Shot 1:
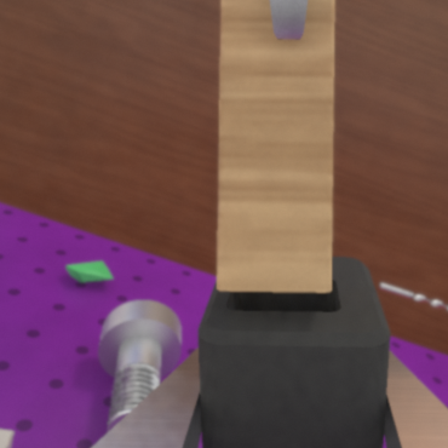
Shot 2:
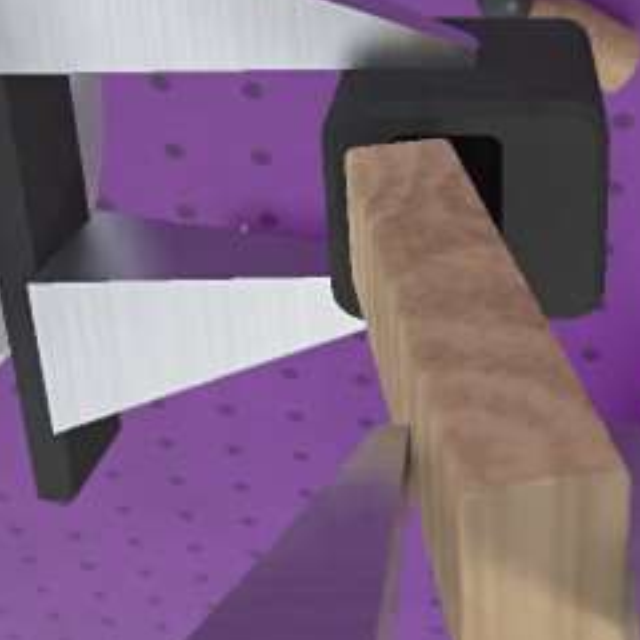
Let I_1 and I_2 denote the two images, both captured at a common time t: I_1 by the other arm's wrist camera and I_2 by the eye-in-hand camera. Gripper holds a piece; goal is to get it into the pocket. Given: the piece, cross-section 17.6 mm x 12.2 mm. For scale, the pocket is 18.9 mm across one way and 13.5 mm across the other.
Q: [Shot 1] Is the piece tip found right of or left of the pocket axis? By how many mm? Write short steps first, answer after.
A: Tip at x=275, y=285, pocket at x=284, y=293
Gap along the axis ≈ 3.7 mm
Pushed straight in, it lands at x=275, y=306
Its miss has a component of 8.8 px left
Scale that way ≈ 5.9 px/mm
Offset = 8.8 / 5.9 = 1.5 mm
Answer: Left, 1.5 mm
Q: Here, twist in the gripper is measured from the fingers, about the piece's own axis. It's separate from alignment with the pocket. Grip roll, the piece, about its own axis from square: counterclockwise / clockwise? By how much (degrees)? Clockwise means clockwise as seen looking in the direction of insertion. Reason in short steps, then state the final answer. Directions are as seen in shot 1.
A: Across its tip, its midline runs from x=221, y=285 to x=329, y=286
Square in the fingers, that would run from x=221, y=285 to x=329, y=286
So it's rolled about 0°
Answer: 0°
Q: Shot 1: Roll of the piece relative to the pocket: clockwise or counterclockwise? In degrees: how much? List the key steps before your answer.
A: Across its tip, its midline runs from x=221, y=285 to x=329, y=286
Matched to the pocket, that would run from x=221, y=285 to x=329, y=286
So it's rolled about 0°
Answer: 0°
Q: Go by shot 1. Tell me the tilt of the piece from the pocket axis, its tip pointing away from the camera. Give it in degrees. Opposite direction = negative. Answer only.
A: -15
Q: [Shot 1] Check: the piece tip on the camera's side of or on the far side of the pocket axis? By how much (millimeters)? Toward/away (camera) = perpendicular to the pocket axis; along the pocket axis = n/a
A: Camera's side, 5.0 mm
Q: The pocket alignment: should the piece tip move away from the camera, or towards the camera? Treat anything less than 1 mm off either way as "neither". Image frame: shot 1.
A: Away
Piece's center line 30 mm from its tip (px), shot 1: x=277, y=102
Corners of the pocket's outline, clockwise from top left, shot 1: x=234, y=277, x=335, y=278, x=341, y=312, x=224, y=310
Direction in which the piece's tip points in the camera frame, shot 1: [-0.01, 1.00, -0.01]
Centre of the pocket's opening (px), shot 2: x=446, y=207
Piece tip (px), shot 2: x=400, y=211
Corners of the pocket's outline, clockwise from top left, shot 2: x=386, y=134, x=502, y=134, x=503, y=275, x=392, y=276
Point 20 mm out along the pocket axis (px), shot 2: x=436, y=296
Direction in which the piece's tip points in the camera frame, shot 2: [-0.26, -0.34, 0.90]
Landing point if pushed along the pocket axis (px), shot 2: x=403, y=197
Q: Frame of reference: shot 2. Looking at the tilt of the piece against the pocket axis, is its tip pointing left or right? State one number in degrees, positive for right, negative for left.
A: -15
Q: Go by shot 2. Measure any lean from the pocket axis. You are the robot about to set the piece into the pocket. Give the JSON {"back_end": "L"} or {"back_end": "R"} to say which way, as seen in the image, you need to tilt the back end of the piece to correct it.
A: {"back_end": "L"}
